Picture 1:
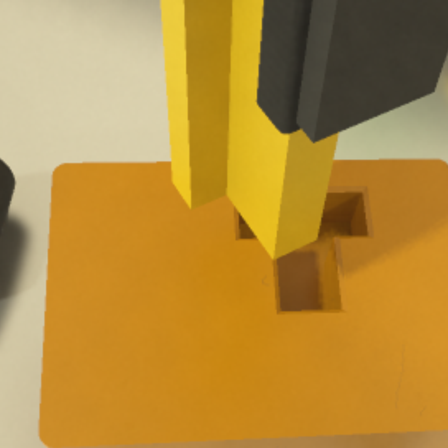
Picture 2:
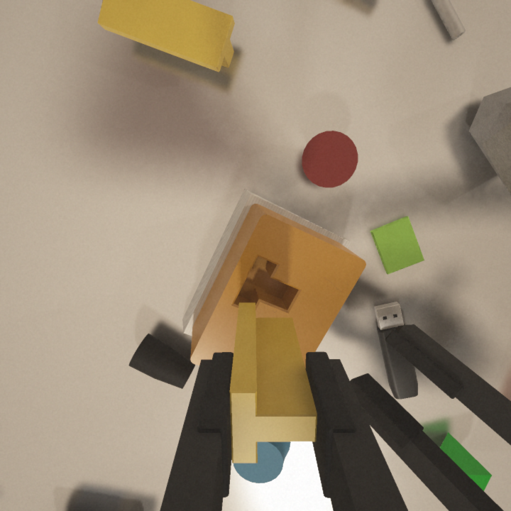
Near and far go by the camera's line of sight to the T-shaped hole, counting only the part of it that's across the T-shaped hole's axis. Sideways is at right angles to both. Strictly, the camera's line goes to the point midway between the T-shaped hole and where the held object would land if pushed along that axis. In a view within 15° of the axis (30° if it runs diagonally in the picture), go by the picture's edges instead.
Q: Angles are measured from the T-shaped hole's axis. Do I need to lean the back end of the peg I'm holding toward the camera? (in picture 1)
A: Yes.
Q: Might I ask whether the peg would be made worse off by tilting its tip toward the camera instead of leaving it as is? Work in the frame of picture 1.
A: Yes
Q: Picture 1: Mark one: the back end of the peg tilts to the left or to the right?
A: left
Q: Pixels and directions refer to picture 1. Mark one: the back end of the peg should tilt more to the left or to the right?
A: right
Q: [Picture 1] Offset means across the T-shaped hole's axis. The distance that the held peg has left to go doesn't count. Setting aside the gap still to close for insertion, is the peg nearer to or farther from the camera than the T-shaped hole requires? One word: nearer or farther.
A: nearer
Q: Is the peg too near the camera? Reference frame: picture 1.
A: Yes
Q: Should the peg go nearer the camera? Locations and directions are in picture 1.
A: No
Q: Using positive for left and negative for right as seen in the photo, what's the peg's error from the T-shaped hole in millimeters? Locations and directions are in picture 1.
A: +9.2 mm
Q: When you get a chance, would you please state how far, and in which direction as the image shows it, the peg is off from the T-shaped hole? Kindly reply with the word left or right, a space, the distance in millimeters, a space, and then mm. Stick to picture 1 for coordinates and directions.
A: left 9.2 mm
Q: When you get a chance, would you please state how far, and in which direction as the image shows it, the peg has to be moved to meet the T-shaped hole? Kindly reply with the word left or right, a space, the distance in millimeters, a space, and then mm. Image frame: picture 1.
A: right 9.2 mm
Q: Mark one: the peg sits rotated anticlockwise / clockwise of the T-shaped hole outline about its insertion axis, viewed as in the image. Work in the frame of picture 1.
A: anticlockwise
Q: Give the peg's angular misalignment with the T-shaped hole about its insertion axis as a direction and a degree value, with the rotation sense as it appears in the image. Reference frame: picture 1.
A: anticlockwise 27 deg
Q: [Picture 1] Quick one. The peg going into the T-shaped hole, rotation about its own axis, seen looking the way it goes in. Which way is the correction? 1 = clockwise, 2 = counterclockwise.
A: 1
